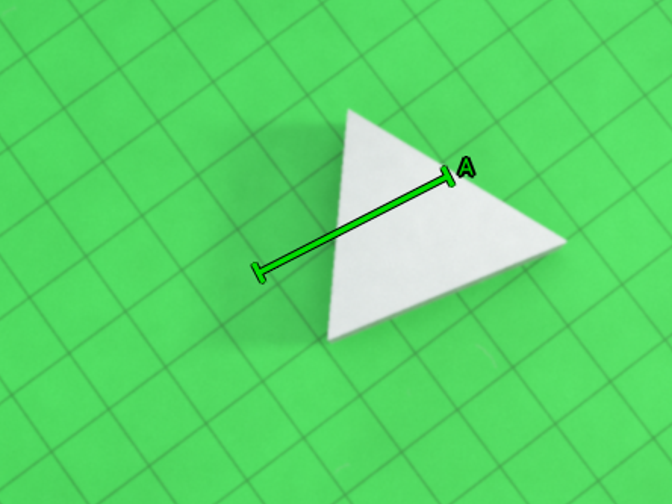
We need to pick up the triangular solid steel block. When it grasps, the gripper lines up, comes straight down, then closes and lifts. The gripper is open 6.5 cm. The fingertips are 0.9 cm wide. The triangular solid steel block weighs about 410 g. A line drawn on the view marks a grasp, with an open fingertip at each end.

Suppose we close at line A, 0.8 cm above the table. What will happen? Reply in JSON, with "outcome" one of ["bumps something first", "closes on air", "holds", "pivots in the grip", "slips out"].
{"outcome": "bumps something first"}
